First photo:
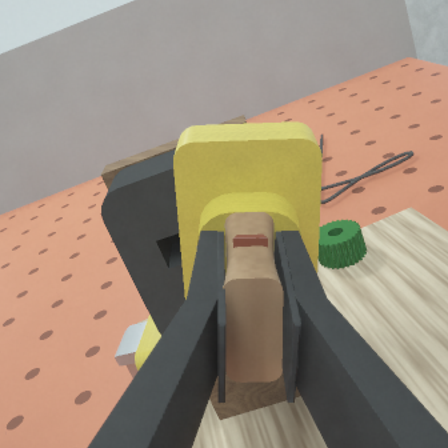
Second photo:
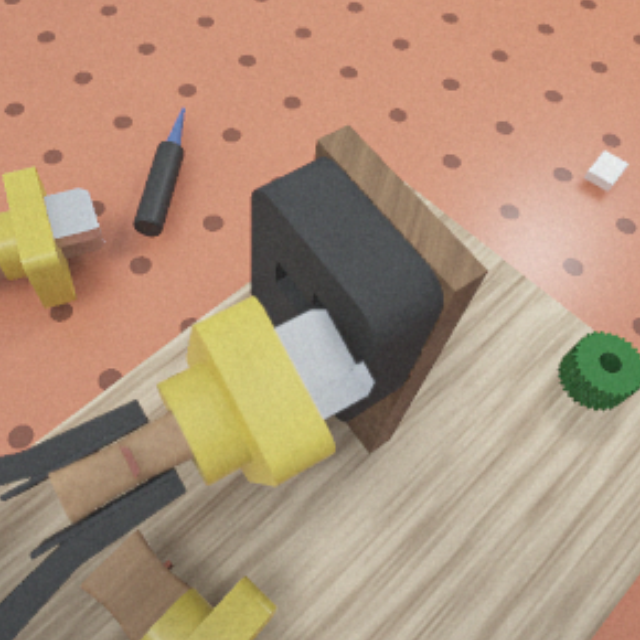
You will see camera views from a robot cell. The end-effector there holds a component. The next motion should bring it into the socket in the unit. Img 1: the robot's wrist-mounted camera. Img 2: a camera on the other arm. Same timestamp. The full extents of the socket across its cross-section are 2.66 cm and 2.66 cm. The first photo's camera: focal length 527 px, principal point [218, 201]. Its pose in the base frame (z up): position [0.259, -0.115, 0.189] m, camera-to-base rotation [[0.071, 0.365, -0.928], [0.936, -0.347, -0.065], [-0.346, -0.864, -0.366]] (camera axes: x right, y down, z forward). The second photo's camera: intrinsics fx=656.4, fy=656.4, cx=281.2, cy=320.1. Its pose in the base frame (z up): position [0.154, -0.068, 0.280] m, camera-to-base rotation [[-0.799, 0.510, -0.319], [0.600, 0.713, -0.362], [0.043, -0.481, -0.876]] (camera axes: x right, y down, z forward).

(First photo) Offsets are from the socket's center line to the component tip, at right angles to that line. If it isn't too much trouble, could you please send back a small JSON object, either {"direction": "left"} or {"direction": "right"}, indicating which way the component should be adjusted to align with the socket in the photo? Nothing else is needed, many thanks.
{"direction": "left"}
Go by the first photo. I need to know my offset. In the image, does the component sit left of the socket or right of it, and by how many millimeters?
Right of it, 19.6 mm
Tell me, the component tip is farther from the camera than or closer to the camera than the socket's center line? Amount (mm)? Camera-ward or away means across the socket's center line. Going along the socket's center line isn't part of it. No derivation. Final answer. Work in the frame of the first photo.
Closer, 23.6 mm
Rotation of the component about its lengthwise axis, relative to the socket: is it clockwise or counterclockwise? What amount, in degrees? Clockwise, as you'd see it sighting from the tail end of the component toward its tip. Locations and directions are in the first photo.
Clockwise, 18°
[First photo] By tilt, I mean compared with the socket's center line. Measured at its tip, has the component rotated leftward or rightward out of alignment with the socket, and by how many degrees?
Rightward, 3°
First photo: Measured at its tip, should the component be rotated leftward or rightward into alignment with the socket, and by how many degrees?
Leftward, 3°
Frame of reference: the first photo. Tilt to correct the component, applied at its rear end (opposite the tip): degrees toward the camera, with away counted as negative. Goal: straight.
3°
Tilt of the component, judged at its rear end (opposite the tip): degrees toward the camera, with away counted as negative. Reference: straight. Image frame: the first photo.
-3°
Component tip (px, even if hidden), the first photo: [246, 187]
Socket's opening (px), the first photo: [195, 243]
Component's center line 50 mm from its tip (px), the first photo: [250, 265]
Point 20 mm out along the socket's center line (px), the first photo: [194, 270]
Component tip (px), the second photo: [341, 350]
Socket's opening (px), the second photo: [300, 302]
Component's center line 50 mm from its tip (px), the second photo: [171, 441]
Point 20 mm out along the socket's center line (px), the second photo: [244, 333]
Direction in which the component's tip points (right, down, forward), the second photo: [0.87, -0.44, 0.25]
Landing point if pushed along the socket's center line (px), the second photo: [358, 340]
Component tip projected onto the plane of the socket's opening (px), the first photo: [245, 181]
